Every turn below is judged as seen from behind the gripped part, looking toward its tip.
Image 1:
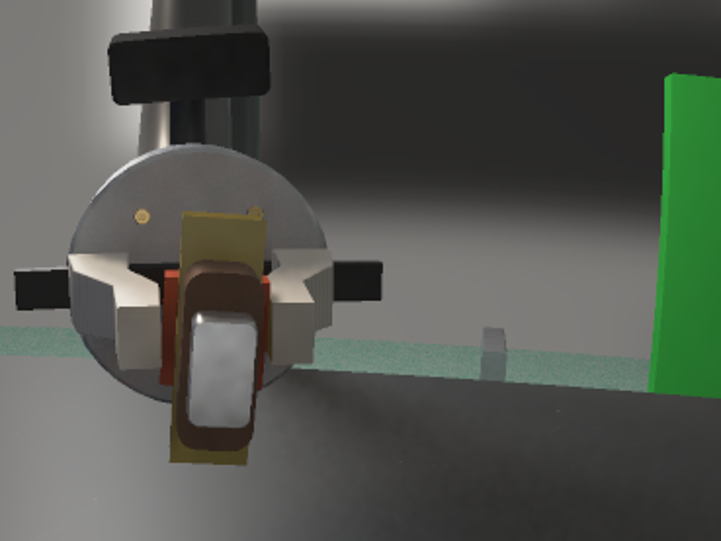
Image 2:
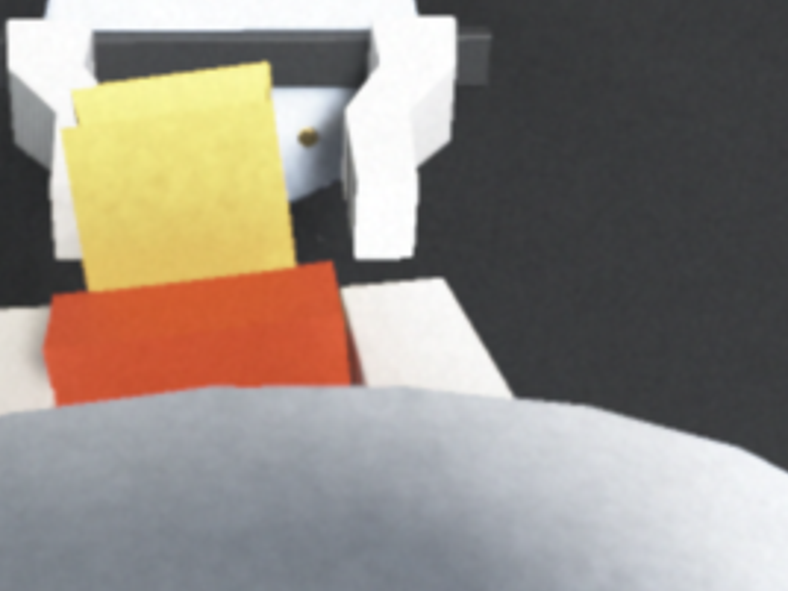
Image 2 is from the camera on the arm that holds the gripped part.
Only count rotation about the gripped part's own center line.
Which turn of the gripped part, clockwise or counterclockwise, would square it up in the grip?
clockwise
